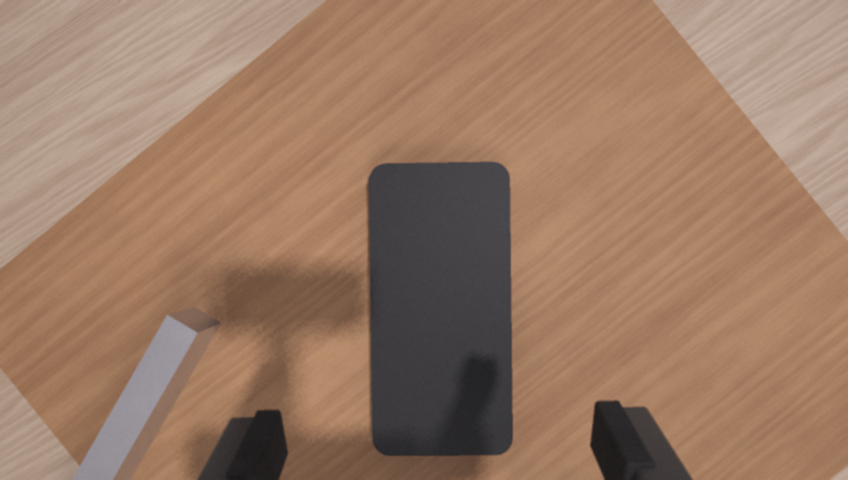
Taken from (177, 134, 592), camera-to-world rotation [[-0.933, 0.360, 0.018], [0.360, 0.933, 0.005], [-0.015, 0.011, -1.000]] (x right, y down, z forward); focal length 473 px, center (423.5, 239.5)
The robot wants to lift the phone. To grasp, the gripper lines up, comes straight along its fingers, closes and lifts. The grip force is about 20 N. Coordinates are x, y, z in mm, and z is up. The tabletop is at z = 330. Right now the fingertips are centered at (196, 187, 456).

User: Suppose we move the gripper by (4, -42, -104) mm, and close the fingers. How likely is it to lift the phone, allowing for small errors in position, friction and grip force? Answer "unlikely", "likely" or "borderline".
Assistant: unlikely
